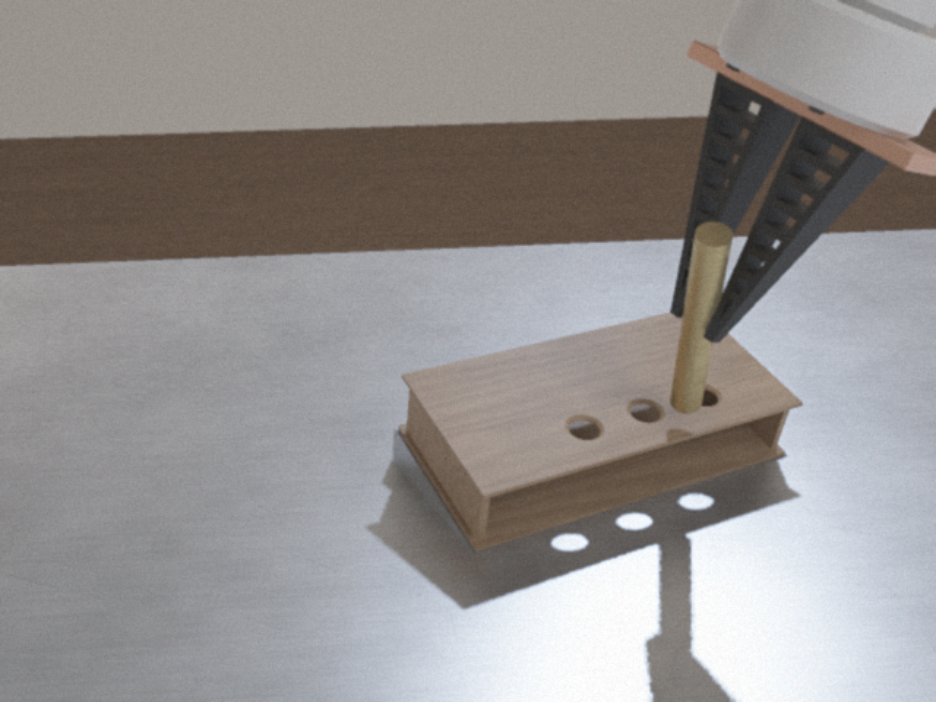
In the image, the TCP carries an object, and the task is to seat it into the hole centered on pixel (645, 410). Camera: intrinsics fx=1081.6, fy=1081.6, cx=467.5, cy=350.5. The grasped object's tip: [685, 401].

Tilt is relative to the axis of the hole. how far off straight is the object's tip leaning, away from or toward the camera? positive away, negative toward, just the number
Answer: +13°
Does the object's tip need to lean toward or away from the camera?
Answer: It needs to lean toward the camera.
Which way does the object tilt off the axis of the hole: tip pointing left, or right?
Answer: Right
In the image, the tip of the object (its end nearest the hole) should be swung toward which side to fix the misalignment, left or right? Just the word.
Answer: left
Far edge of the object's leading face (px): [688, 389]
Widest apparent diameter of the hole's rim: 32 px
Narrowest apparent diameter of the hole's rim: 20 px
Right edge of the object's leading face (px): [701, 405]
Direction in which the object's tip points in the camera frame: [0.04, 0.66, 0.75]
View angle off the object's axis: 39°
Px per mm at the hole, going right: 2.6
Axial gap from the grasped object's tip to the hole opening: 8.3 mm
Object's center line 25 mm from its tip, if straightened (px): [699, 350]
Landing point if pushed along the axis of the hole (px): [681, 417]
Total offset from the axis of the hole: 14.0 mm
